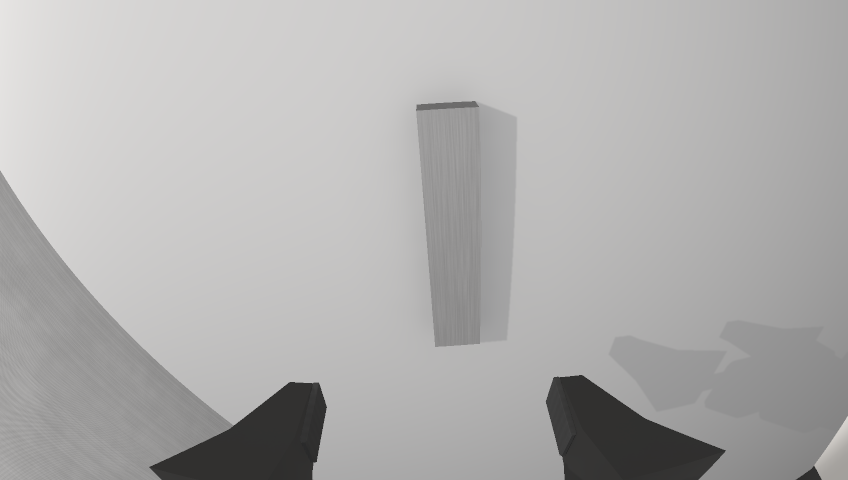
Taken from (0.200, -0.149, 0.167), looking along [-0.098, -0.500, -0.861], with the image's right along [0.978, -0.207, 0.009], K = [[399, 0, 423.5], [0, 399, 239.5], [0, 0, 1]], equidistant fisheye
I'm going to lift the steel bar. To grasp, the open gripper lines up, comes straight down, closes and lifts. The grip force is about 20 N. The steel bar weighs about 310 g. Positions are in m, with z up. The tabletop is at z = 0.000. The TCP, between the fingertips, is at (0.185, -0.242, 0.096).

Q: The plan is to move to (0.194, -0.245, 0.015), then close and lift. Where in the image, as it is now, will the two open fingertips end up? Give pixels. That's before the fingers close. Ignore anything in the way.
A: (377, 252) and (523, 249)

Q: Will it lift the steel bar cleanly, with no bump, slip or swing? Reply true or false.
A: false
